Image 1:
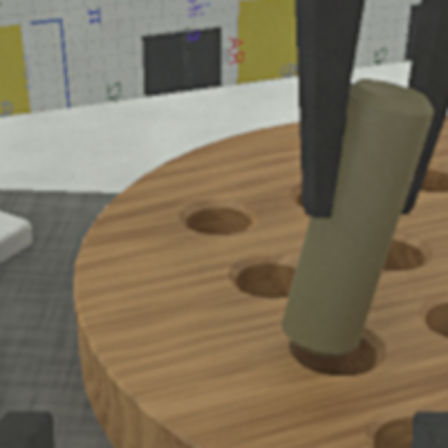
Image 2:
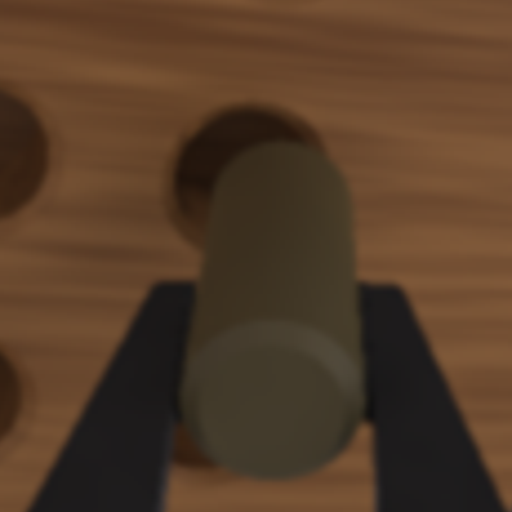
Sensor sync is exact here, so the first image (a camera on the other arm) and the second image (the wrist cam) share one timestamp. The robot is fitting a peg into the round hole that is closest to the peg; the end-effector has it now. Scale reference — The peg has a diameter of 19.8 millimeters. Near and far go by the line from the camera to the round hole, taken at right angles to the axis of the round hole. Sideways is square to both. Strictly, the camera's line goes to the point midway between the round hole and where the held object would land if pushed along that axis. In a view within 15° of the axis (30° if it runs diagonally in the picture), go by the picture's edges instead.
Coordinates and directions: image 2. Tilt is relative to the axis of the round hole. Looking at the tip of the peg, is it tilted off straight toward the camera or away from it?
Away

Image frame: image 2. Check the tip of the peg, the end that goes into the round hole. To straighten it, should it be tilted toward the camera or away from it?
Toward the camera

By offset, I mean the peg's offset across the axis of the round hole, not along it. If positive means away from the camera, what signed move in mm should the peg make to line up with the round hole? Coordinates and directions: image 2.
-4.1 mm

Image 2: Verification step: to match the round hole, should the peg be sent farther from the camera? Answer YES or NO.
NO

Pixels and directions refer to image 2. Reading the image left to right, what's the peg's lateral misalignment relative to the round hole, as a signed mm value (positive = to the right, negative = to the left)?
+3.1 mm

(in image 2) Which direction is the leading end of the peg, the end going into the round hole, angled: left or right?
right

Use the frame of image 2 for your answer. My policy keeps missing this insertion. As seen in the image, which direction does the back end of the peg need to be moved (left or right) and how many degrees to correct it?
Right, 11.0 degrees
